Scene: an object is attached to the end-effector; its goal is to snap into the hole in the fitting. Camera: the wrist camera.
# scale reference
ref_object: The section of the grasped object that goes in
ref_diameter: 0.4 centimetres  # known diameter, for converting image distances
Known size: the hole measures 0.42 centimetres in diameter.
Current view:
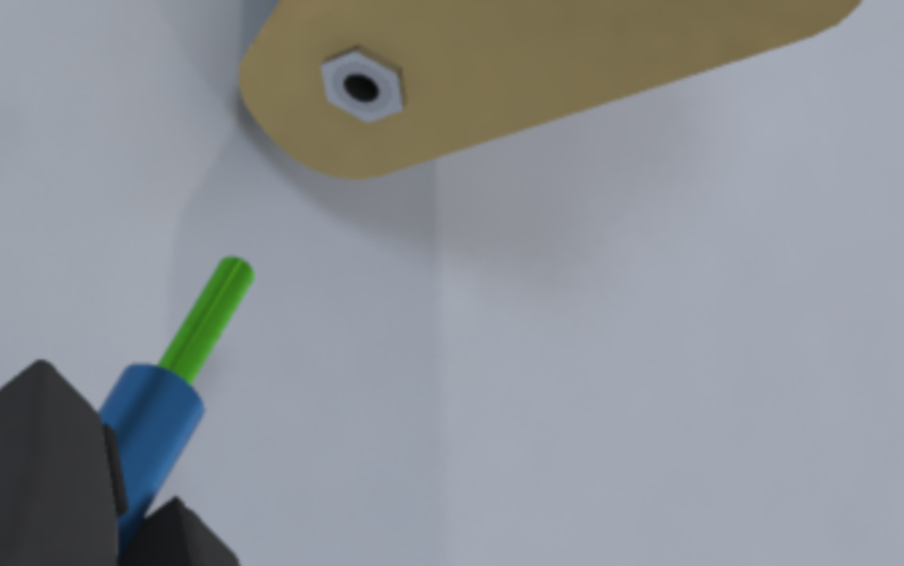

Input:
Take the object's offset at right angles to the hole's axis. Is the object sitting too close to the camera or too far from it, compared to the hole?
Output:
Too close

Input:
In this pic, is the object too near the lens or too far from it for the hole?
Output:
Too near

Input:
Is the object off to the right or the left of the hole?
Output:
It's off to the left.
